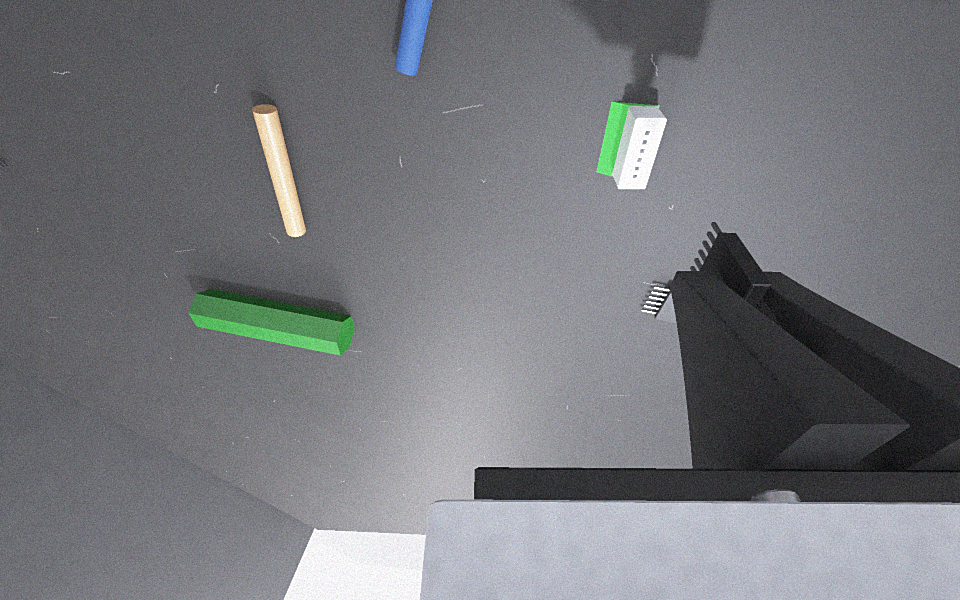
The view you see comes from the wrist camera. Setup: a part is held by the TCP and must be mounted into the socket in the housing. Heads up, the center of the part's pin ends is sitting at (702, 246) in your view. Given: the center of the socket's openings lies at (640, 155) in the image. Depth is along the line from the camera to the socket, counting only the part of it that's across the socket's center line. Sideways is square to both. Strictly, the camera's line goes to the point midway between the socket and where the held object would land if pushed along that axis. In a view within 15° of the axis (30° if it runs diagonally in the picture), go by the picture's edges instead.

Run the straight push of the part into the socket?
No. Shift the part 1.9 mm left and 8.4 mm toward the camera. Then guide it straight in.
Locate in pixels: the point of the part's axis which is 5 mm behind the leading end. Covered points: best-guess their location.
(710, 260)
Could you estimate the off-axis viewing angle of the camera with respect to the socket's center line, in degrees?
32.5°
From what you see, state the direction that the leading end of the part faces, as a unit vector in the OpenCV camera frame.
[0.00, -0.71, 0.70]
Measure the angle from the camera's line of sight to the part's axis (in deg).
45.7°
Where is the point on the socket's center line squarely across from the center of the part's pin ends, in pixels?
(680, 227)
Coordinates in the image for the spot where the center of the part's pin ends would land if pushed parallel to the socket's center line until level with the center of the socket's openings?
(659, 173)
